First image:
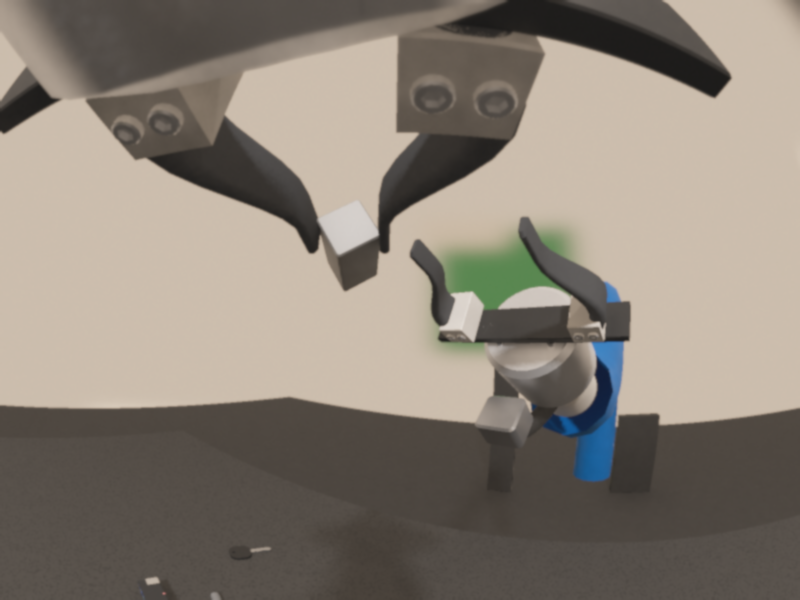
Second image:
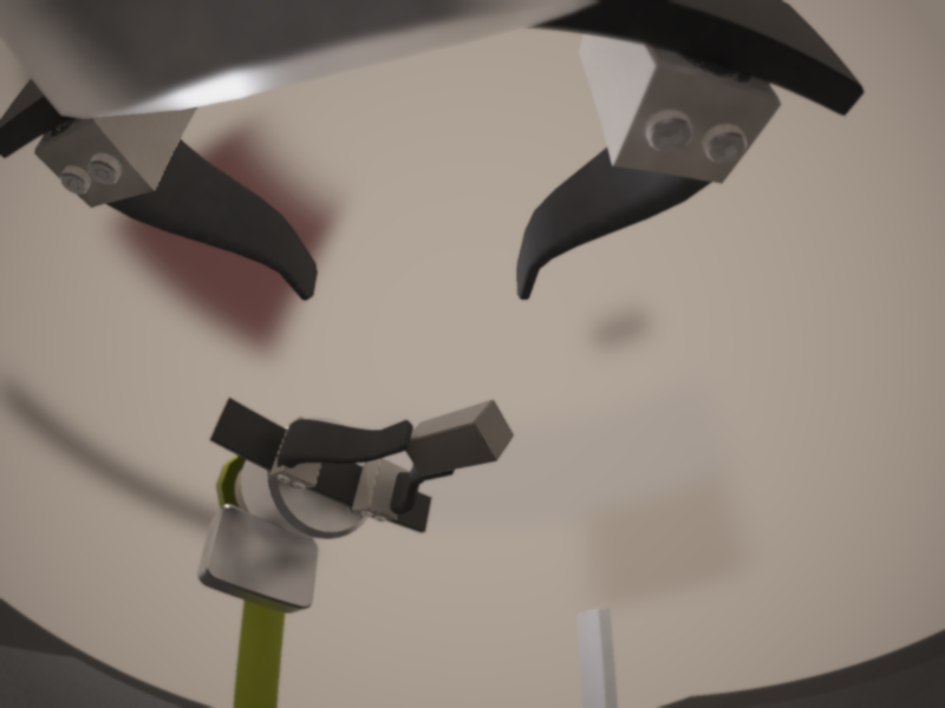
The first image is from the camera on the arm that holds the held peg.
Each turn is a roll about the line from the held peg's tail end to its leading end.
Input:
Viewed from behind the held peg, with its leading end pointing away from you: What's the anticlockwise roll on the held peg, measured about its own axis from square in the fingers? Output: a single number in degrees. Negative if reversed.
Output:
31
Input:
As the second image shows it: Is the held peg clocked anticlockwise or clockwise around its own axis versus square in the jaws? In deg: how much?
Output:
31° clockwise
